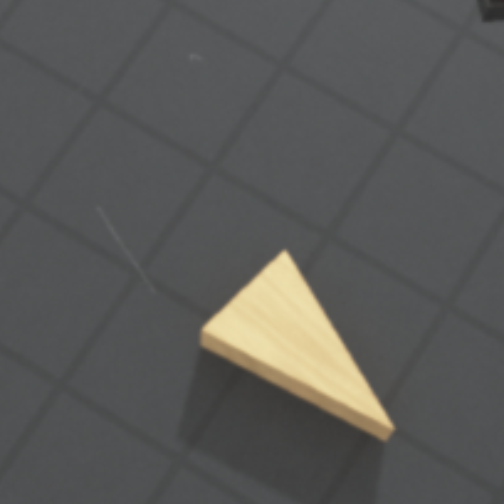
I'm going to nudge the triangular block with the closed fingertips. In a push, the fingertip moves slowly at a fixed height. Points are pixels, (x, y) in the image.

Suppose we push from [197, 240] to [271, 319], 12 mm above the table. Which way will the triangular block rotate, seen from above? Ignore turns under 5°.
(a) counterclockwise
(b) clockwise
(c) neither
c
